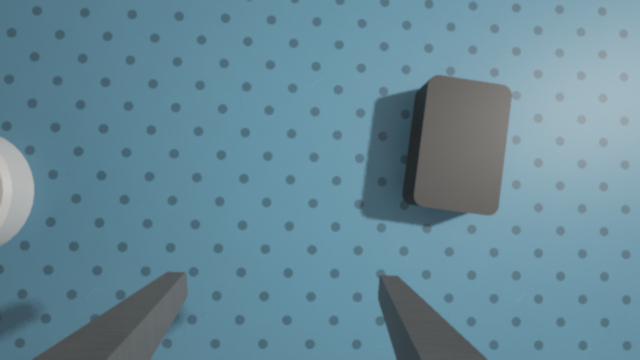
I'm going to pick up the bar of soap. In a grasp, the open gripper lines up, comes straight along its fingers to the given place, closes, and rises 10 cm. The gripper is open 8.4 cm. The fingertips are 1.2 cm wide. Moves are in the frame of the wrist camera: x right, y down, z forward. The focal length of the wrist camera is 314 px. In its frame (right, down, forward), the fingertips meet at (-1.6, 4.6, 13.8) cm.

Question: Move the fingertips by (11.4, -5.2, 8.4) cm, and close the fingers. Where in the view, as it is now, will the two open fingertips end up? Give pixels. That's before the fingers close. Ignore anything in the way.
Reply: (399, 170) and (516, 173)

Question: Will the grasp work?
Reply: Yes

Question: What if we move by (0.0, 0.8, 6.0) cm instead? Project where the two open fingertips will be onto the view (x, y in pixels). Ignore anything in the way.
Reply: (227, 264) and (360, 266)

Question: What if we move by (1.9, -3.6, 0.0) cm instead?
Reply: (229, 201) and (420, 205)
